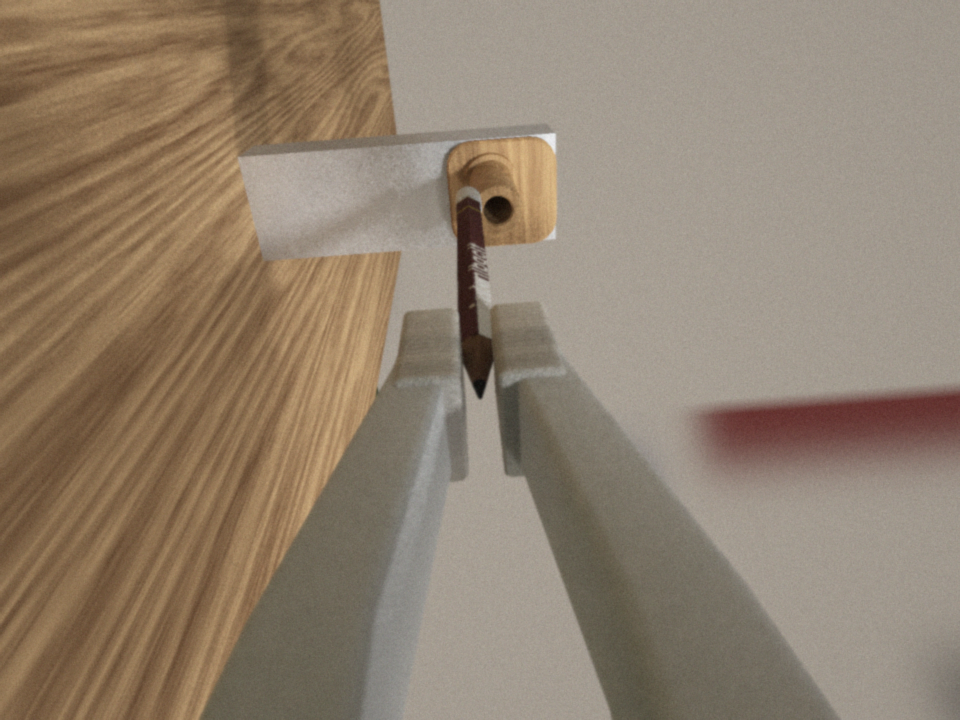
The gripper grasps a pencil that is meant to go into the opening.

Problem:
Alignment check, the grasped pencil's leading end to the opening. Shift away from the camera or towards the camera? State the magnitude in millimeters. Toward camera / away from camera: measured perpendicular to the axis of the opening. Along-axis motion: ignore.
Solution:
away, 6.6 mm
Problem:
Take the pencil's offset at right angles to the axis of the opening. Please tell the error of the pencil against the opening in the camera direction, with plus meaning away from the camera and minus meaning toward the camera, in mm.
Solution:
-6.6 mm
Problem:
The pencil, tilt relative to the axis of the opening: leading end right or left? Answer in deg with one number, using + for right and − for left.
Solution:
1
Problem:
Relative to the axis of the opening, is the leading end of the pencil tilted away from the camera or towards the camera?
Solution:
towards
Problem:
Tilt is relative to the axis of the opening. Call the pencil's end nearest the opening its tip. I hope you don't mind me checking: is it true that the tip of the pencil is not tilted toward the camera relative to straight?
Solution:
No
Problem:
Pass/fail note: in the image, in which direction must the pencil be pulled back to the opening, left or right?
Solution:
Right
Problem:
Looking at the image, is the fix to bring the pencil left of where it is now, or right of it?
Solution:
The fix is to bring it right.
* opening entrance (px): (497, 210)
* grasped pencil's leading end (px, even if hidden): (468, 198)
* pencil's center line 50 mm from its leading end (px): (471, 258)
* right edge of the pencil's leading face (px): (477, 196)
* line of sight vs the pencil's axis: 17 degrees
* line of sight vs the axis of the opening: 16 degrees
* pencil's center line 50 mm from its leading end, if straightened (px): (472, 250)
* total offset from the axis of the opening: 11.1 mm
